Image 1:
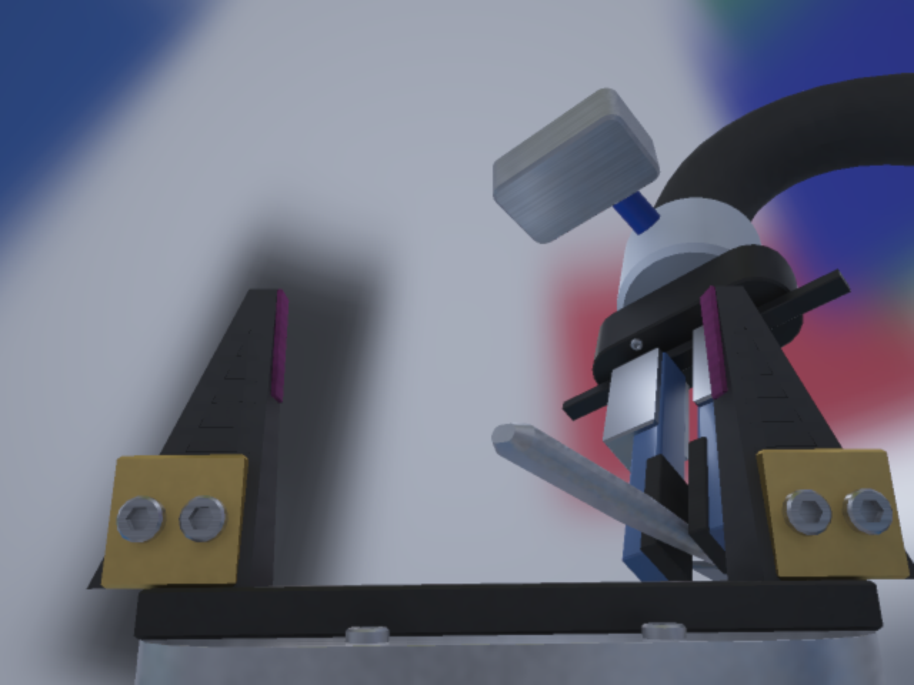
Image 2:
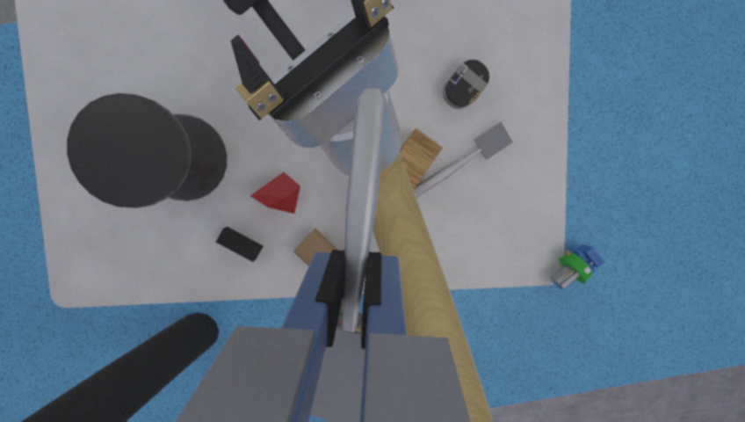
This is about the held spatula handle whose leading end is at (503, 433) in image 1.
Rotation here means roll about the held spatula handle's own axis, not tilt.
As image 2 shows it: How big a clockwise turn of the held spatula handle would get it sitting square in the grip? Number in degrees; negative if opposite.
18
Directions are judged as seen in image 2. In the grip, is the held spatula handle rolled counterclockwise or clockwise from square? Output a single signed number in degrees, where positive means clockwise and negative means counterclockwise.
-18
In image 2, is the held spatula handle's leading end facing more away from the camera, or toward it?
Away
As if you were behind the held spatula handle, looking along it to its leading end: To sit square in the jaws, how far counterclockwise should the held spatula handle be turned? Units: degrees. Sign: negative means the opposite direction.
-18
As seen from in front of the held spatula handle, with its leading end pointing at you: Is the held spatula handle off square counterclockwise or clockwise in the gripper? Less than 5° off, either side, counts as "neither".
Clockwise
